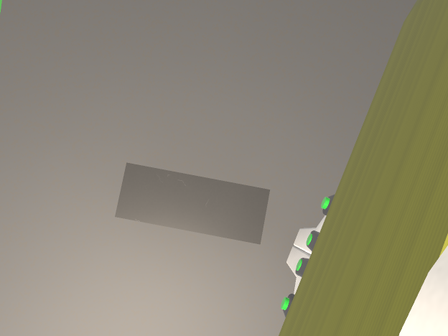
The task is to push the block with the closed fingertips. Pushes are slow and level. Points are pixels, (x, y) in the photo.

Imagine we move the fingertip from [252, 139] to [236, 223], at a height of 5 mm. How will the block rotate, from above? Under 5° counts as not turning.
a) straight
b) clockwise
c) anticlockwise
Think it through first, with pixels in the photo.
In the photo, it goes mostly down.
The center of mass is at [195, 203].
The push's line passes right of the center of mass.
Pushing down, right of the center of mass, turns it clockwise.
Answer: b
